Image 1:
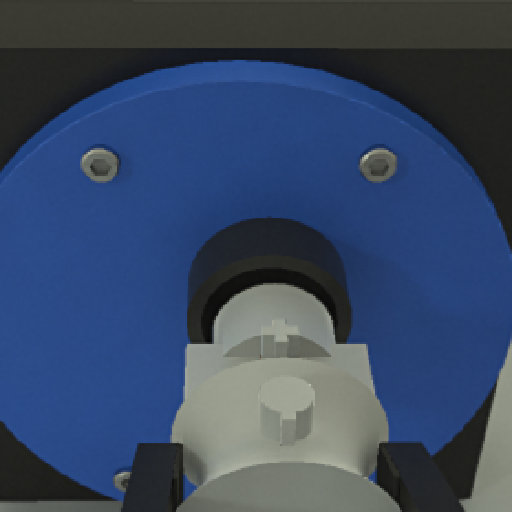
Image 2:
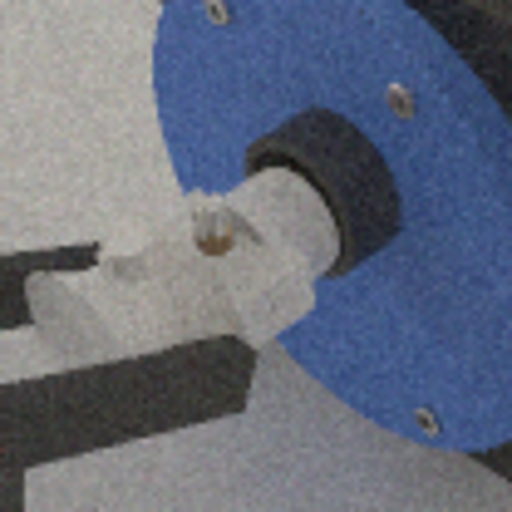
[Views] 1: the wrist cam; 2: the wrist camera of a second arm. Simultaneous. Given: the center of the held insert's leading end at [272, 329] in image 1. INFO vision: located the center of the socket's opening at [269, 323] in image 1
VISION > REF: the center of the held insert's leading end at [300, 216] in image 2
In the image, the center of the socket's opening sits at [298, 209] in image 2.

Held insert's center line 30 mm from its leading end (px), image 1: [281, 466]
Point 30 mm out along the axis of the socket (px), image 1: [278, 460]
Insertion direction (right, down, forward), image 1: [-0.01, -0.61, 0.79]
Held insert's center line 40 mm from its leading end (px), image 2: [106, 346]
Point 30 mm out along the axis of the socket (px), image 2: [156, 304]
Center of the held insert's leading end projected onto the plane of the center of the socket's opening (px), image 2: [301, 216]
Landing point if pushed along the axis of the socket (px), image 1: [272, 329]
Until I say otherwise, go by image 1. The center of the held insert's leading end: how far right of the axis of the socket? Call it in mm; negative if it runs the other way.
0.5
